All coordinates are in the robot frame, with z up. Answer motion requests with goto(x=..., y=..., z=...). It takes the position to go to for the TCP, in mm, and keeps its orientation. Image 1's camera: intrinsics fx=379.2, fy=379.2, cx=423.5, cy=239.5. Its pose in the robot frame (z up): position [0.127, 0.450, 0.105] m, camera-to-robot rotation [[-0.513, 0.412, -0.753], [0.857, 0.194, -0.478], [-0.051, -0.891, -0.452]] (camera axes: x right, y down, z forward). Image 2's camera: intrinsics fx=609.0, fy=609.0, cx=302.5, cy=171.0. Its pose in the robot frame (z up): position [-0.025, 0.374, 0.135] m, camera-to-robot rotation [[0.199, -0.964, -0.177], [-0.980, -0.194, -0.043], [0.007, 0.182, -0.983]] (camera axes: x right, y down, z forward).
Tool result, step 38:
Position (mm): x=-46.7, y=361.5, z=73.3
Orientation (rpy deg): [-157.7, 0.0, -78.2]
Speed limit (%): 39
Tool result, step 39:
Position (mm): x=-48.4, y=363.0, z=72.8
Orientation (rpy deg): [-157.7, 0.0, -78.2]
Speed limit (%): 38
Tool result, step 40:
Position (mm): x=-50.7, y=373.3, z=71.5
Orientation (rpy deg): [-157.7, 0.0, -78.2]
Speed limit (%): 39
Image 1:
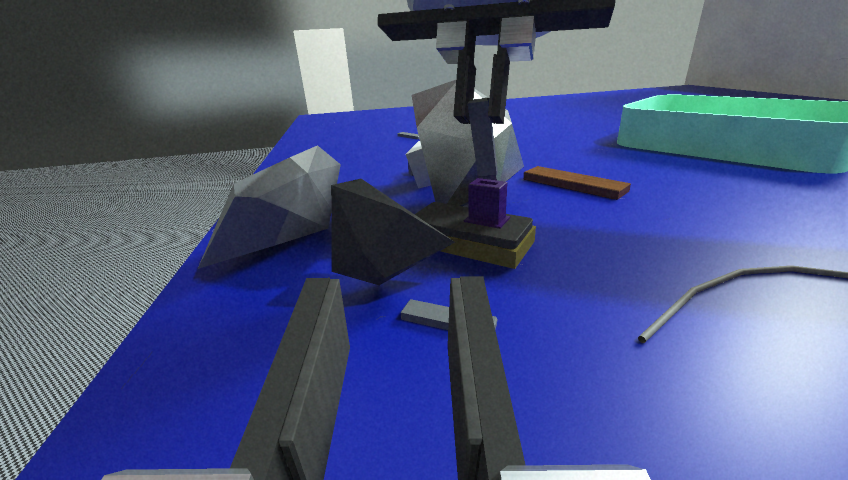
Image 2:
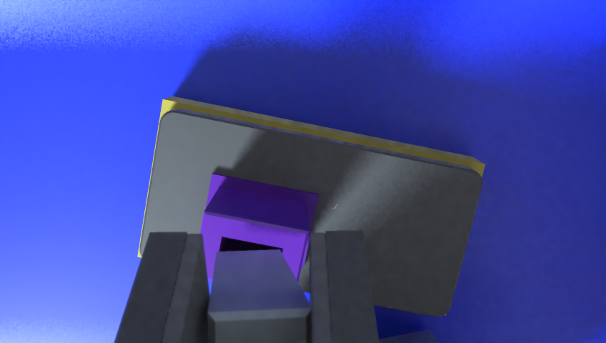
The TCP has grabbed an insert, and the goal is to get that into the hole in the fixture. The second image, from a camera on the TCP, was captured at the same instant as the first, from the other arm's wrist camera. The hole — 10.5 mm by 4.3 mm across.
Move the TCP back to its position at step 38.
goto(x=-46.7, y=361.5, z=73.3)
